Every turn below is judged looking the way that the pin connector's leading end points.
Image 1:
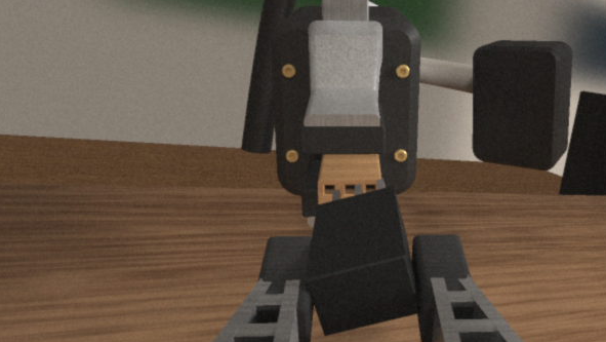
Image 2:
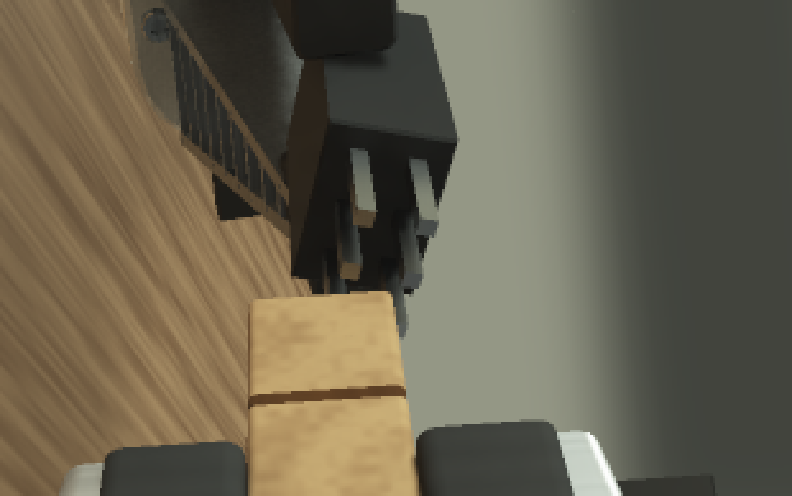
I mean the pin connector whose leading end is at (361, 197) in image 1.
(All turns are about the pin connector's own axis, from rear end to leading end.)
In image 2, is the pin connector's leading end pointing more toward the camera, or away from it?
toward
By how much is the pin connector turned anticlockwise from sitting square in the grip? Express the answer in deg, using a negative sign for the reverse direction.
15
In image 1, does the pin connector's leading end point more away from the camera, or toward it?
away
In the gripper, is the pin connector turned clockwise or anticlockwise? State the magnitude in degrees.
anticlockwise, 15°
